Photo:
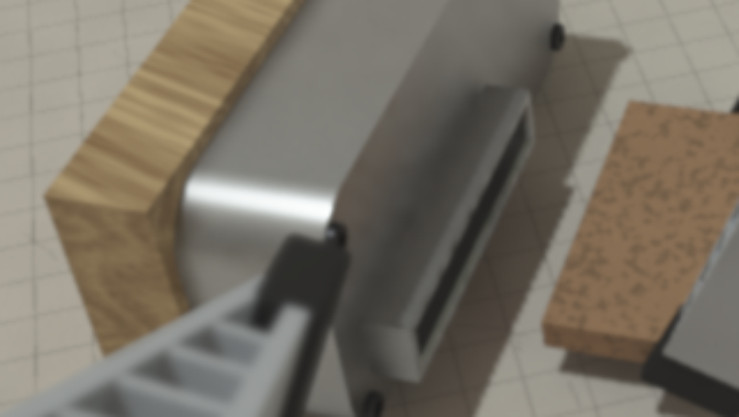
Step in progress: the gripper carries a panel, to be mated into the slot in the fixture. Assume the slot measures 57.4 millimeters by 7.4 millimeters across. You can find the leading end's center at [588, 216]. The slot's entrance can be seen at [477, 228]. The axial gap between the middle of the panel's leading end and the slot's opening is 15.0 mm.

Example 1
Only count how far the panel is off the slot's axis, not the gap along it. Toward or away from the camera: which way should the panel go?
Toward the camera

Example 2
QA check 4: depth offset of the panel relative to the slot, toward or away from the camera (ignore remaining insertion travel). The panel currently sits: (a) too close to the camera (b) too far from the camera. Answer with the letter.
b

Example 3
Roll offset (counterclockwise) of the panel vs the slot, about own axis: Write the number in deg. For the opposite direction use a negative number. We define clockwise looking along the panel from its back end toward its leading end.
3.4

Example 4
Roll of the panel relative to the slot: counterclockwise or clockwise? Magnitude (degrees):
3.4° counterclockwise
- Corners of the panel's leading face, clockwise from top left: [628, 99], [630, 124], [543, 346], [540, 322]
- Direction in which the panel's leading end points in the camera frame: [-0.95, -0.15, 0.26]
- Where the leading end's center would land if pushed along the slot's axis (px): [508, 205]
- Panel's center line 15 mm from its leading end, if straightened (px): [670, 229]
